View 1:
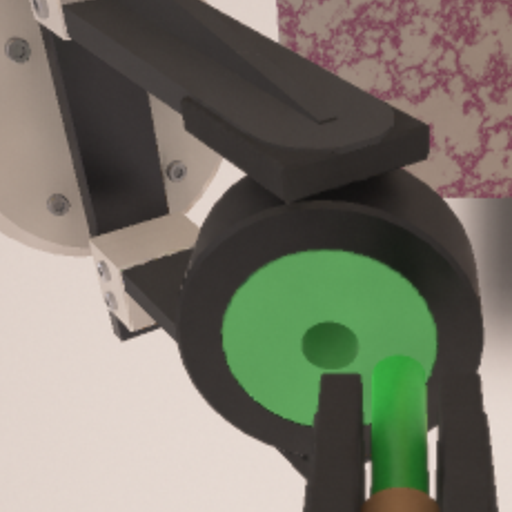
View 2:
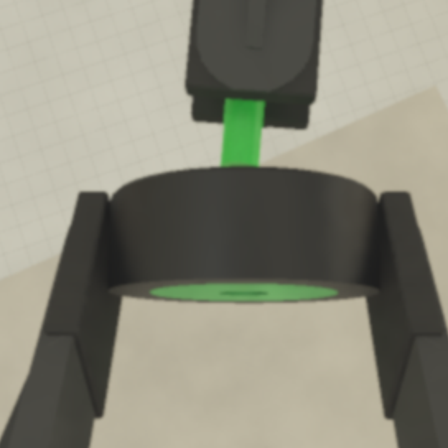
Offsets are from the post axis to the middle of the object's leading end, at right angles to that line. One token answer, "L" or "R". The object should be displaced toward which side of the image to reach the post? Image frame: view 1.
R

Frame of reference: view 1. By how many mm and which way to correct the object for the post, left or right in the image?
10.3 mm right

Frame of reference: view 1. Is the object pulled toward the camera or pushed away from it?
pushed

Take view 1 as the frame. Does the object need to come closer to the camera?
Yes.

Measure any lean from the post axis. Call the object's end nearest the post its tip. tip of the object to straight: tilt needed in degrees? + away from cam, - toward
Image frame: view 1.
+4.4°

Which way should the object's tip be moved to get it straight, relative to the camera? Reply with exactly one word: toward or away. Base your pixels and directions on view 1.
away

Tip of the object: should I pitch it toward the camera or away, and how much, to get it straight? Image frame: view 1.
Away, 4.4°
